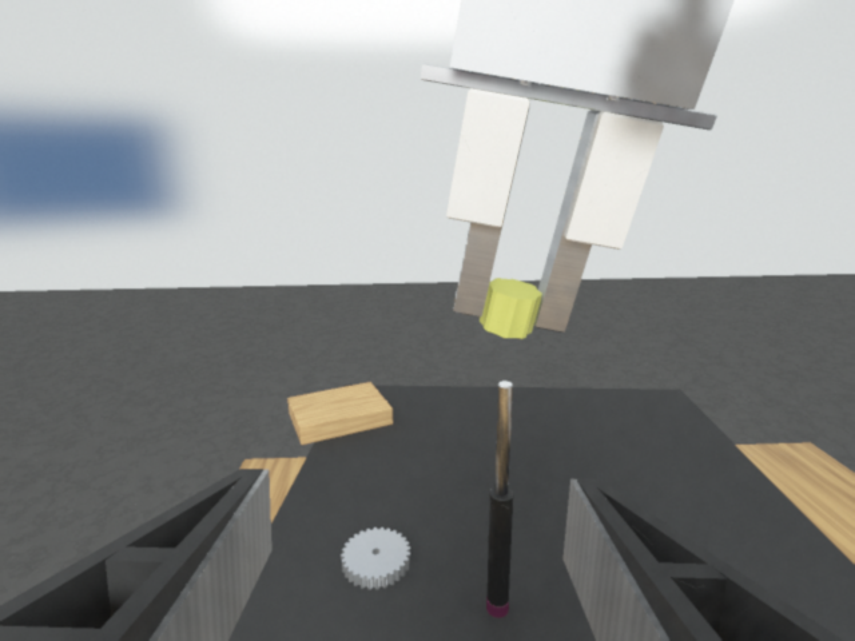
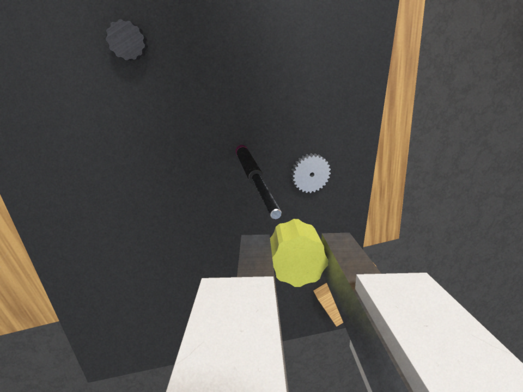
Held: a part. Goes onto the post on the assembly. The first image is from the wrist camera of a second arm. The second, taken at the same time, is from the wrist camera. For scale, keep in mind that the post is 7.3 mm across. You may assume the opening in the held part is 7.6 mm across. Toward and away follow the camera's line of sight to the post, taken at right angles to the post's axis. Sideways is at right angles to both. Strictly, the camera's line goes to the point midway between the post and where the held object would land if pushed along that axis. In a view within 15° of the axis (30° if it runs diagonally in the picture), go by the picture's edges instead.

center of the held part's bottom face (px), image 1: [505, 326]
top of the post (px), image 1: [505, 383]
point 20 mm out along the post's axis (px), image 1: [506, 347]
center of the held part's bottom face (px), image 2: [293, 242]
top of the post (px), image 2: [276, 214]
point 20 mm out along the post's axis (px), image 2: [285, 231]
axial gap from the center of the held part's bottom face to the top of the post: 31.4 mm
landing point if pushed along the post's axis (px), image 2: [278, 214]
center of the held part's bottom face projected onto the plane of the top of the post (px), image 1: [503, 383]
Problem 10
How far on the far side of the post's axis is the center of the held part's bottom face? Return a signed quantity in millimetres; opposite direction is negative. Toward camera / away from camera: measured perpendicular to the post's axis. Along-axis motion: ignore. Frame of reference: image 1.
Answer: -0.3
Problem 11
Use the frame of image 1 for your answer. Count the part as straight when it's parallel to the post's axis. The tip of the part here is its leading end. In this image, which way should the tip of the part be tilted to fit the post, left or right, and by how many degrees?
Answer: Right, 11 degrees
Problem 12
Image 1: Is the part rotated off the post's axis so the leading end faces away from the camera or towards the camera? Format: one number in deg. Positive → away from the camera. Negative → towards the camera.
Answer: +7
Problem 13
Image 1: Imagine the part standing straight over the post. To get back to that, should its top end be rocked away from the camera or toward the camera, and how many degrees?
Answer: Away from the camera, 7 degrees.
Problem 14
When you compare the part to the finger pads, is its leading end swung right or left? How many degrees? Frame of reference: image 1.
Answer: 0°
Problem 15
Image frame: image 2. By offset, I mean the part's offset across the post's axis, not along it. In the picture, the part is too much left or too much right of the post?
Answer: Too much right
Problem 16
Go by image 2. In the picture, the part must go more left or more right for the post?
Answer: More left
